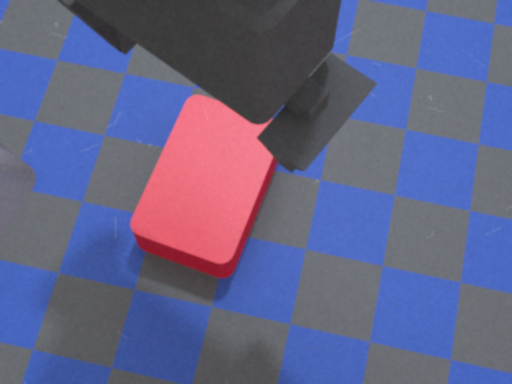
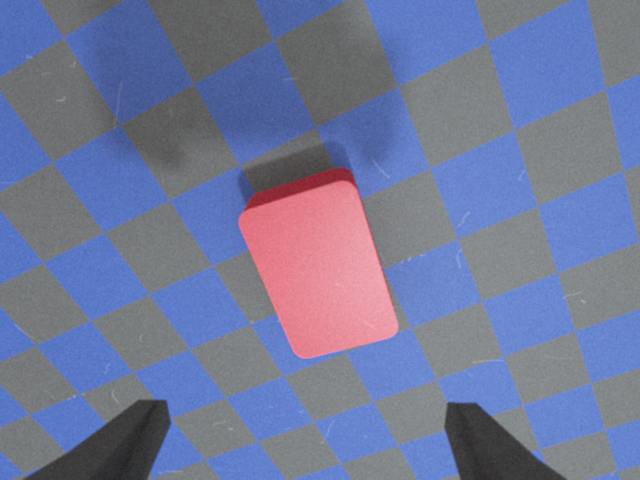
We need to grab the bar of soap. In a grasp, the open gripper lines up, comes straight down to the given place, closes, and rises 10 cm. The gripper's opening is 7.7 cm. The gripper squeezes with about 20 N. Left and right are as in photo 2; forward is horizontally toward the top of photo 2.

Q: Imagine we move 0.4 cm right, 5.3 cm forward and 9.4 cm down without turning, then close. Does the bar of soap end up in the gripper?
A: No.
